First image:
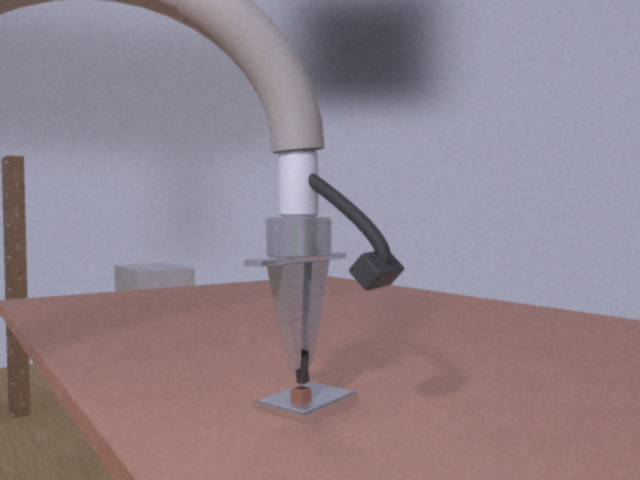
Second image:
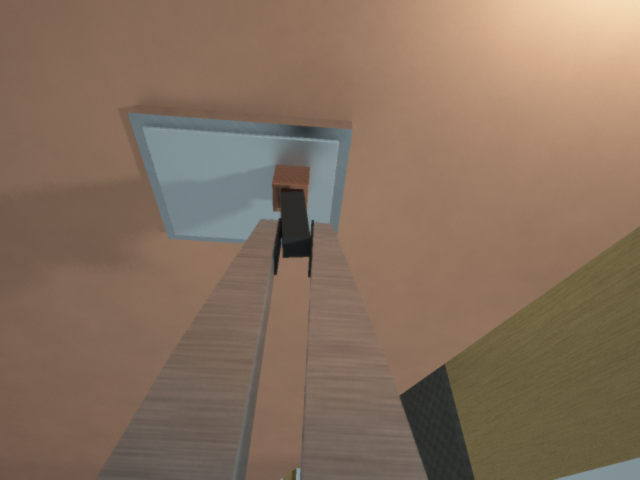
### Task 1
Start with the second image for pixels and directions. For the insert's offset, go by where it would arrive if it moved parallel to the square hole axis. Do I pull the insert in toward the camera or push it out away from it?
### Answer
Push it out away from the camera, 4.3 mm.
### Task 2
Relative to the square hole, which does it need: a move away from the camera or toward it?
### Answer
away
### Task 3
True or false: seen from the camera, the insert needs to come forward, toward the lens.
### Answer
False
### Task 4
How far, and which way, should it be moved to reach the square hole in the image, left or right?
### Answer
0.9 mm left
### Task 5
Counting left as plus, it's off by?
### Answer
-0.9 mm
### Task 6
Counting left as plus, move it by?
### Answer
0.9 mm
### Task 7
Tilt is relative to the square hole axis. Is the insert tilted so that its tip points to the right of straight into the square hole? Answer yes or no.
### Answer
no
